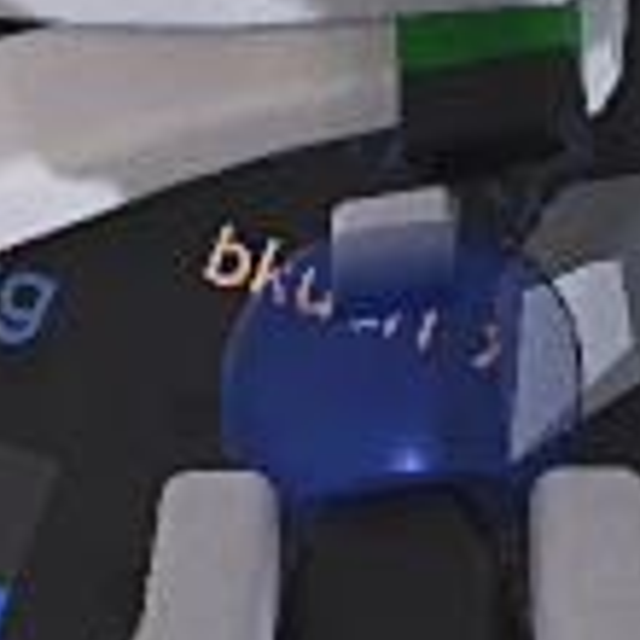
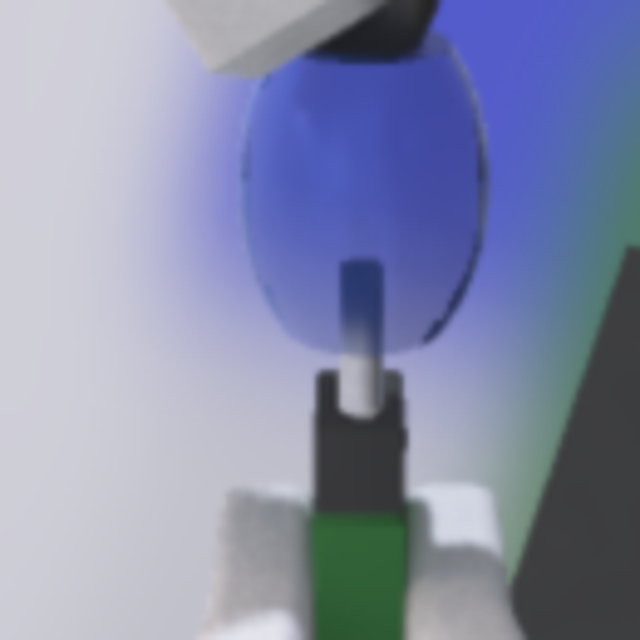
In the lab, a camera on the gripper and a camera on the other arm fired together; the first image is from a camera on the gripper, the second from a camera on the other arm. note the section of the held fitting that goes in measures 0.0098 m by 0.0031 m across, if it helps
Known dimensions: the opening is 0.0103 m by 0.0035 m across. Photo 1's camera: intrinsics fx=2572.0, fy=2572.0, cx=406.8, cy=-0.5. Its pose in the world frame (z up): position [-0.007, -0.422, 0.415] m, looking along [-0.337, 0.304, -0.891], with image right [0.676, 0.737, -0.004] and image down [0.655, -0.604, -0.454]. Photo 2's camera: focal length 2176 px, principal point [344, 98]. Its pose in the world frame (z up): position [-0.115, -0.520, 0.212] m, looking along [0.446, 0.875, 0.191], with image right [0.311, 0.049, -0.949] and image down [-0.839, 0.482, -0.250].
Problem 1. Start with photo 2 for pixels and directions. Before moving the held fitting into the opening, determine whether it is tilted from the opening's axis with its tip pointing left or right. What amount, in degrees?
0°
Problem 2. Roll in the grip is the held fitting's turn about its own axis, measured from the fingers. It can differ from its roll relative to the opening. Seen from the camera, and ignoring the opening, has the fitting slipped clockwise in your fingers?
No
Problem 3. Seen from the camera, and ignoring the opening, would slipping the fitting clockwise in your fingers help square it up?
Yes
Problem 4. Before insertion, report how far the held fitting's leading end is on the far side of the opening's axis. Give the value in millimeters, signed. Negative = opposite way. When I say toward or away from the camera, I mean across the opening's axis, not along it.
-8.0
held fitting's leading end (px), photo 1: [395, 205]
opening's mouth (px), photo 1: [496, 156]
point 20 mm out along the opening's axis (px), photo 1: [509, 387]
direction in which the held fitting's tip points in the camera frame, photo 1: [-0.03, -0.78, 0.62]
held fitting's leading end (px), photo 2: [361, 393]
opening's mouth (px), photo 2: [359, 395]
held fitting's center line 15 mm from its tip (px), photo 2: [363, 190]
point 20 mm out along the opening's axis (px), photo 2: [360, 136]
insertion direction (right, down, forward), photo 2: [0.00, 0.98, 0.19]
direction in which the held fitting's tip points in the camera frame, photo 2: [-0.01, 0.98, 0.19]
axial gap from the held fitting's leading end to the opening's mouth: 2.9 mm
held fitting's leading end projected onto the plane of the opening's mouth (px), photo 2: [361, 432]
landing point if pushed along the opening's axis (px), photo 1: [394, 173]
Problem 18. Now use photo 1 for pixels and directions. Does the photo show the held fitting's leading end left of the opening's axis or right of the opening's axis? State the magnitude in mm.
left, 7.8 mm
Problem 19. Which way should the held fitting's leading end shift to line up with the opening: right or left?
right
